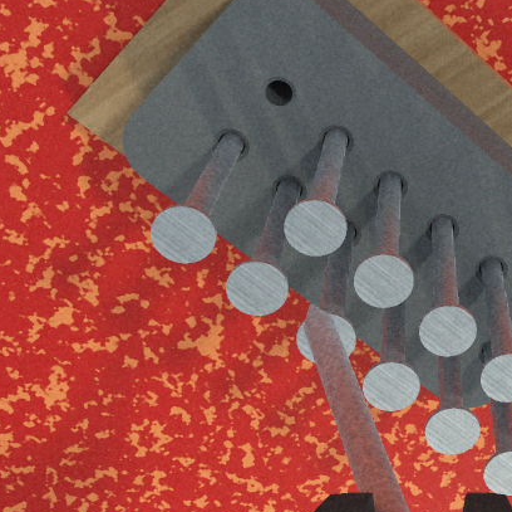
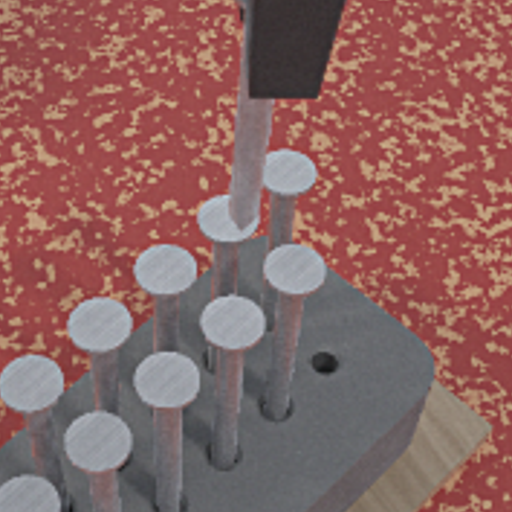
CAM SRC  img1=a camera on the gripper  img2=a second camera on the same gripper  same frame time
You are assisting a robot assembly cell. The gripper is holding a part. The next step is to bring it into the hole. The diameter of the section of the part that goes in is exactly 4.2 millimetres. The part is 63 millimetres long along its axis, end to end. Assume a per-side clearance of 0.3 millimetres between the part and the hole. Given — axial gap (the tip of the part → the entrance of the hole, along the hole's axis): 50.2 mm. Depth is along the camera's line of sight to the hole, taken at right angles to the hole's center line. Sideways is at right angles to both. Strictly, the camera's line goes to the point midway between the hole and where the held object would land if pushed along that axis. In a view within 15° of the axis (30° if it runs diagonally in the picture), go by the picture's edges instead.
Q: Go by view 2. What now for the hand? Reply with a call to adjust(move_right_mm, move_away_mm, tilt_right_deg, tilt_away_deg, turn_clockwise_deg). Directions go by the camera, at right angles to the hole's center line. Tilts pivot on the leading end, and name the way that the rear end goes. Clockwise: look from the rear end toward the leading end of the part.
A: adjust(16.1, 12.1, -2, 14, 0)
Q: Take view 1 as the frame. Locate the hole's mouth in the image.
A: (278, 94)
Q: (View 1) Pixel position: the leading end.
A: (311, 305)
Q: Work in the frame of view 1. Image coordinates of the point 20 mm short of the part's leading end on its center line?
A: (337, 374)
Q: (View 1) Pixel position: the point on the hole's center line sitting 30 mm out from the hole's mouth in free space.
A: (254, 147)
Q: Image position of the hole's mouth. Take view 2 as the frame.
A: (325, 360)
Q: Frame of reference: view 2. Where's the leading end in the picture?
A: (241, 228)
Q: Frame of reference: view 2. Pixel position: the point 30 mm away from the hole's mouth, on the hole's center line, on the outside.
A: (344, 262)
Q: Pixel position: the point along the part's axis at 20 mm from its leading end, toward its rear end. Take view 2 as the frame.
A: (248, 166)
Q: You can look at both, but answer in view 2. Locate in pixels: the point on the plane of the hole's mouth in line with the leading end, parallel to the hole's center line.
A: (228, 404)
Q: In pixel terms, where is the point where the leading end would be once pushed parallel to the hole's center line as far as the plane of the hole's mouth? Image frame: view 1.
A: (336, 183)
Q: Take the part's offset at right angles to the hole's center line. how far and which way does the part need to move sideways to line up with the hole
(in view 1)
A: 15.0 mm left
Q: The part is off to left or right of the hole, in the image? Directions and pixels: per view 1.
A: Right
